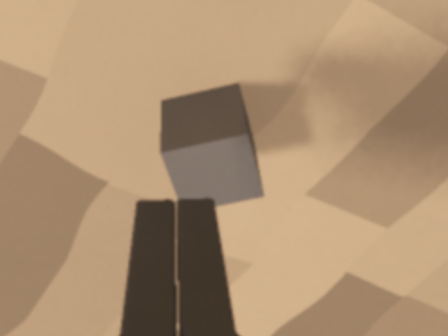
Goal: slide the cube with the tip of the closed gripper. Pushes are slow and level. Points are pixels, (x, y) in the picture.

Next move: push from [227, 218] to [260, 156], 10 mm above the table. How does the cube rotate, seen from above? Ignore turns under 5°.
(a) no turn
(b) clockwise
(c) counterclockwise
c

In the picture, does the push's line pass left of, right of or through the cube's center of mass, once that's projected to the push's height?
Right of it

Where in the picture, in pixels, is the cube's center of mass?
[211, 147]

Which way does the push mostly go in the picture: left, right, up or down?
up
